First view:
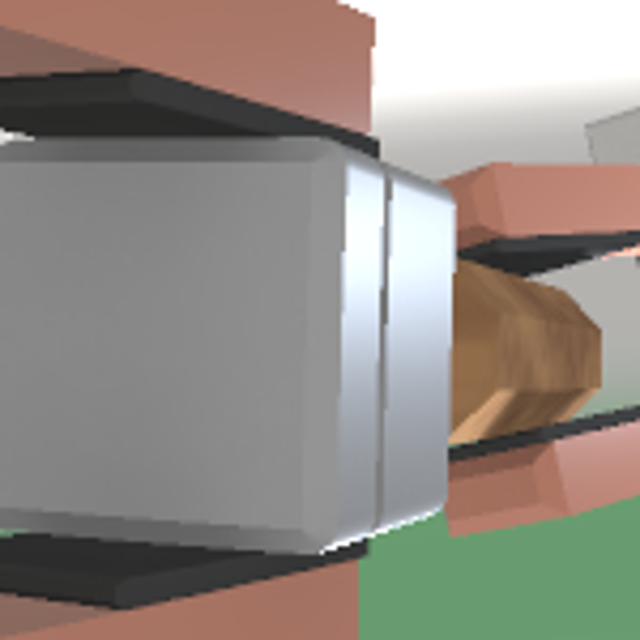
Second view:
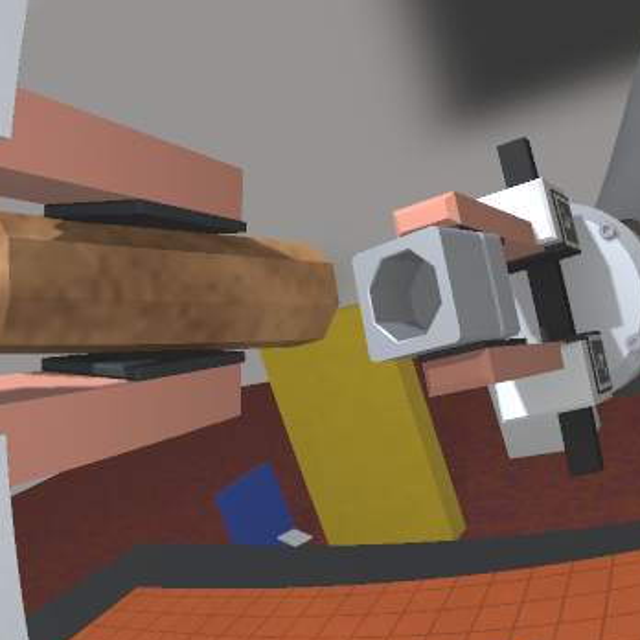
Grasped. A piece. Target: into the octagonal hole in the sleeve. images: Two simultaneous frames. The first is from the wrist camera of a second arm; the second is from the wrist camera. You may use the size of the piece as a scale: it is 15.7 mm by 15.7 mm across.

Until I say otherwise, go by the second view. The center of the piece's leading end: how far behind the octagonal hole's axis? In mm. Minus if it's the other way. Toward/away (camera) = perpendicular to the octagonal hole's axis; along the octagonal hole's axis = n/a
-0.1
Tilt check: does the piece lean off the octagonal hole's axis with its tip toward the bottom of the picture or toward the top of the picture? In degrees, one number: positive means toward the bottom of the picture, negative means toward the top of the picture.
1
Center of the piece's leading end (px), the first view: (402, 348)
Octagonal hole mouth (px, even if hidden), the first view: (294, 345)
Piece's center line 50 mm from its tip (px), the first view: (529, 357)
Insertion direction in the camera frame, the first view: [-0.09, -0.06, -0.99]
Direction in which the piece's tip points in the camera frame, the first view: [-0.09, -0.08, -0.99]
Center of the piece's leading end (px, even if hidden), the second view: (305, 295)
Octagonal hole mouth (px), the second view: (403, 296)
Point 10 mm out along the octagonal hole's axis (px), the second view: (368, 296)
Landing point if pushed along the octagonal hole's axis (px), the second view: (403, 296)
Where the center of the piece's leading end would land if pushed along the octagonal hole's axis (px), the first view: (295, 345)
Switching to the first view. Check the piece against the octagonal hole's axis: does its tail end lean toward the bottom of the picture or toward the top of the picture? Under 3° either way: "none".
none
